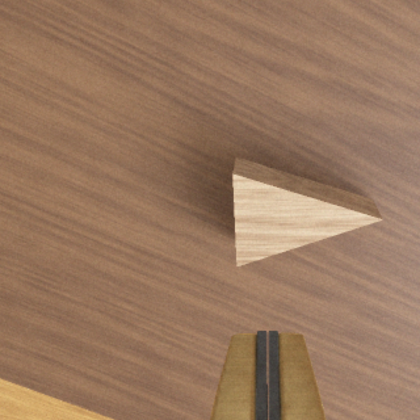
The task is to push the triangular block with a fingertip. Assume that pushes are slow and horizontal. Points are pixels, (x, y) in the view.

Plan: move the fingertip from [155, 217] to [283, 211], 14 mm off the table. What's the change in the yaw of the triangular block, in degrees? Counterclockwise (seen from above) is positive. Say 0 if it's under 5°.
0
